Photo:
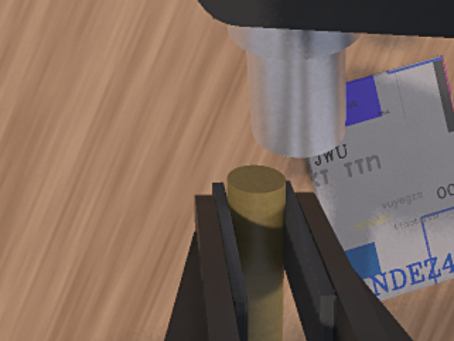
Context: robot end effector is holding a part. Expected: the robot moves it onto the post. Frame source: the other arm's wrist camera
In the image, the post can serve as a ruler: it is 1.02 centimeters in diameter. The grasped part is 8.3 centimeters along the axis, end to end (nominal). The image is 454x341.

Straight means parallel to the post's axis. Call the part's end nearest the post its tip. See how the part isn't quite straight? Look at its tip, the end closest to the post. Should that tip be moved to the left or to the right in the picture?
Left

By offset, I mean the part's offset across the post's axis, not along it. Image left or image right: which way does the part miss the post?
Image right

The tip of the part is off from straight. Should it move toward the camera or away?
toward

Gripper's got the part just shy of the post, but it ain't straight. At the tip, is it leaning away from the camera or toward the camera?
Away
